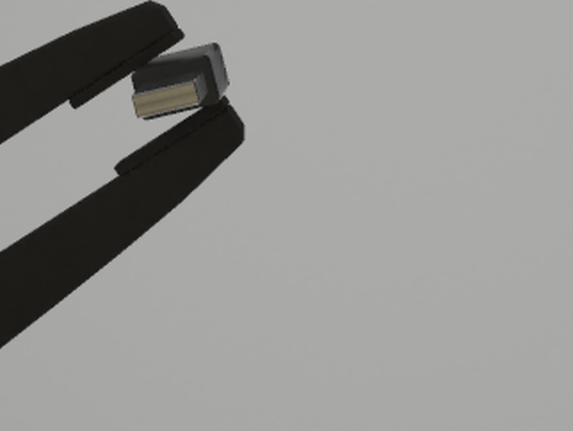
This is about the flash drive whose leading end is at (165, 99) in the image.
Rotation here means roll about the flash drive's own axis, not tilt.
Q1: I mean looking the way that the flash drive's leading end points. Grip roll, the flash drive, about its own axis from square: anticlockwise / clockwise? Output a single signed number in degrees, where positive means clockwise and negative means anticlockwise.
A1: -20
